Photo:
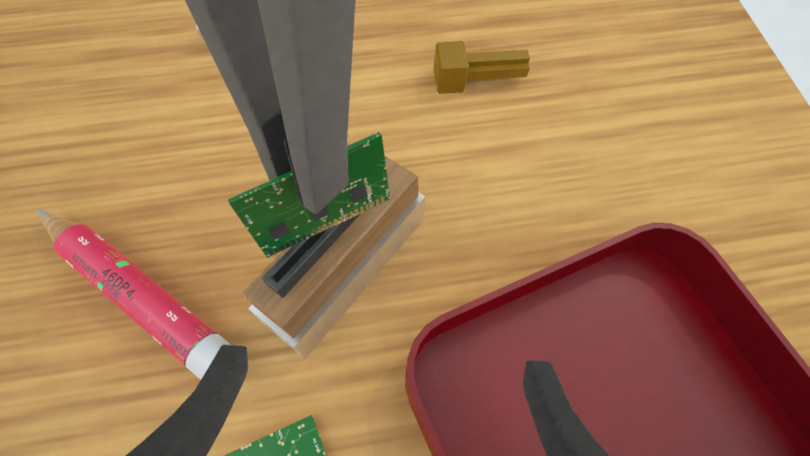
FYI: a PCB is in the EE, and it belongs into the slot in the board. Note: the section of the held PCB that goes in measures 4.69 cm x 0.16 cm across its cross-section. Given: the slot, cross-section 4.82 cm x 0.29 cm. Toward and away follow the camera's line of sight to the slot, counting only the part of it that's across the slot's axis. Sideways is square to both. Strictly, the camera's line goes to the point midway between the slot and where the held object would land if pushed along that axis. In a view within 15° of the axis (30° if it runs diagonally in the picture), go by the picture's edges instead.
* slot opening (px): (322, 227)
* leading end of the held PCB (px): (329, 226)
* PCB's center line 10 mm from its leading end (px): (323, 211)
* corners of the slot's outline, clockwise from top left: (363, 179), (369, 183), (277, 281), (271, 276)
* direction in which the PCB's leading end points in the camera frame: [0.05, 0.47, 0.88]
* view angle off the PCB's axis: 31°
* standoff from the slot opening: 2.3 mm
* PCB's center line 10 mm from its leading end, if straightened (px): (323, 211)
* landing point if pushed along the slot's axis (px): (330, 229)
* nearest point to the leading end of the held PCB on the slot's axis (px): (321, 224)
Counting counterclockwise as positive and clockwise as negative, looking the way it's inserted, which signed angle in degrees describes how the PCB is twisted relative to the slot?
-24°
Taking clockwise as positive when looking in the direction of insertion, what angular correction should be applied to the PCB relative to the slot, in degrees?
-24°
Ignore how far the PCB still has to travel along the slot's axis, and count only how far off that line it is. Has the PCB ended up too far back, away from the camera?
No
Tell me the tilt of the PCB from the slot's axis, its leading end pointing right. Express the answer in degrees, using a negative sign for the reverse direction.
0
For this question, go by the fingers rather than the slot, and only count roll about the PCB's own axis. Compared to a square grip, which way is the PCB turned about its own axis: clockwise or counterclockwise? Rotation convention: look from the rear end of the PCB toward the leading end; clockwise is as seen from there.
clockwise
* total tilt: 0°
